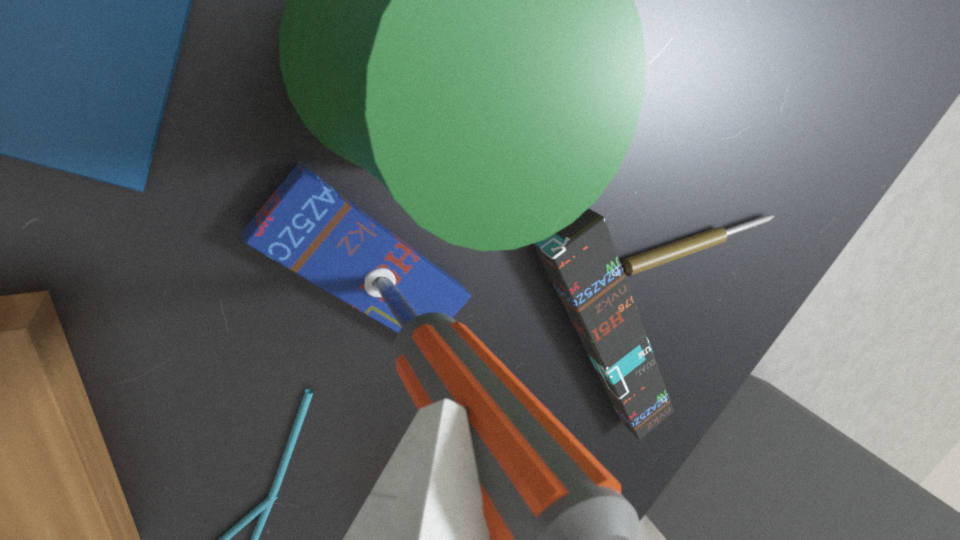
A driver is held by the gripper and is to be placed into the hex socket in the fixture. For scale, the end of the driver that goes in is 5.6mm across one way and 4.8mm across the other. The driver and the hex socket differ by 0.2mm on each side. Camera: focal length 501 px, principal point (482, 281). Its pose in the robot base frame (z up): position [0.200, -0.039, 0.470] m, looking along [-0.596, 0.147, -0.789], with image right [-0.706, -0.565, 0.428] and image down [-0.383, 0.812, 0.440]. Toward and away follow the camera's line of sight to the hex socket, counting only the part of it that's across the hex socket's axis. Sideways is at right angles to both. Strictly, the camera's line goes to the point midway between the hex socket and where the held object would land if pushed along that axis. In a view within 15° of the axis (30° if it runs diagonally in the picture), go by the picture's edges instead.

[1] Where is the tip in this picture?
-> (383, 284)
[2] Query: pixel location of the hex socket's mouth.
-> (380, 283)
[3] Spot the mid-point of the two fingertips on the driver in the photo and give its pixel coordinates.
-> (491, 430)
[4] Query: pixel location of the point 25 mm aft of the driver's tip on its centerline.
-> (403, 311)
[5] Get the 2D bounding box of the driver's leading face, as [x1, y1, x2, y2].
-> [375, 277, 391, 291]
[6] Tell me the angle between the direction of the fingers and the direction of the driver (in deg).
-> 38
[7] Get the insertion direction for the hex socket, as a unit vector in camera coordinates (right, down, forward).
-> [-0.43, -0.44, 0.79]
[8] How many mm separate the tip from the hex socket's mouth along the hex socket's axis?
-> 1.7 mm
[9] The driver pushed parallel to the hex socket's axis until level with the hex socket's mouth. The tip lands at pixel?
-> (382, 282)
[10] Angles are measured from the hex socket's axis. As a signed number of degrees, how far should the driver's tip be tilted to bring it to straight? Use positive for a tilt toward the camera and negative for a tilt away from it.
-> +10°
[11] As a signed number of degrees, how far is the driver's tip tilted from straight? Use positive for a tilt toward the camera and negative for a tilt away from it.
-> -10°
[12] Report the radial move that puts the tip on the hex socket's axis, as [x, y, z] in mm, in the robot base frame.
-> [0.2, 0.7, 0.0]
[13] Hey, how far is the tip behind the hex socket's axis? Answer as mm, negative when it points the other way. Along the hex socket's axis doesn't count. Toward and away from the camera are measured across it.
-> -0.2
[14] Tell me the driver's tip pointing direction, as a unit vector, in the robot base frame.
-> [-0.13, 0.11, -0.99]
